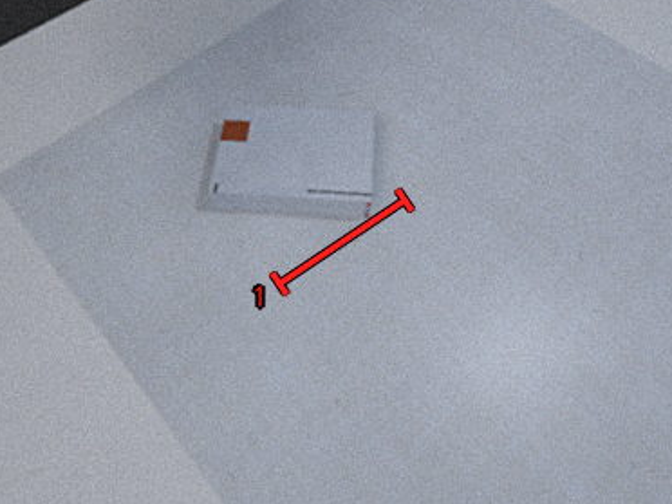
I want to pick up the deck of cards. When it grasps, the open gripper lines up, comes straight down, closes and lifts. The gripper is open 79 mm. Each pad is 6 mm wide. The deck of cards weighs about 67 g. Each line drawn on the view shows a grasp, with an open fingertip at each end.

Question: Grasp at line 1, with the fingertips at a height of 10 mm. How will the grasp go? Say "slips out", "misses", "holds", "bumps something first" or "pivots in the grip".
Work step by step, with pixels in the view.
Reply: Open fingertips: (279, 283) and (404, 200)
Way in: clear.
Between the pads: nothing. They close 4 mm to the side of it.
Answer: misses
